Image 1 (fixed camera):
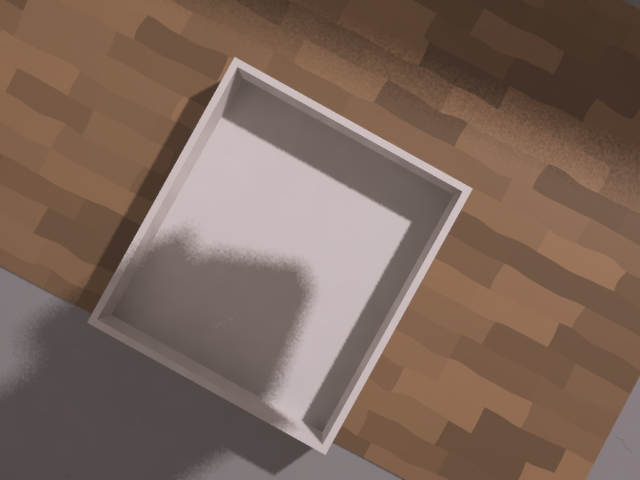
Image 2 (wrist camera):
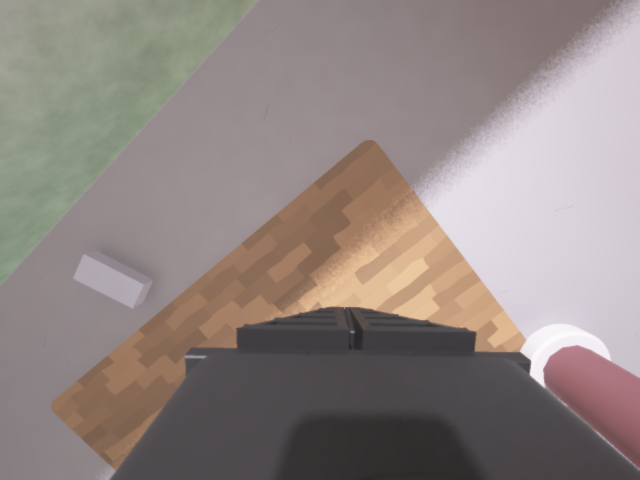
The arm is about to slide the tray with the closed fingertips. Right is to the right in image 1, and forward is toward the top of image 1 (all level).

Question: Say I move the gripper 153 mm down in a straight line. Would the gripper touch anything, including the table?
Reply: No
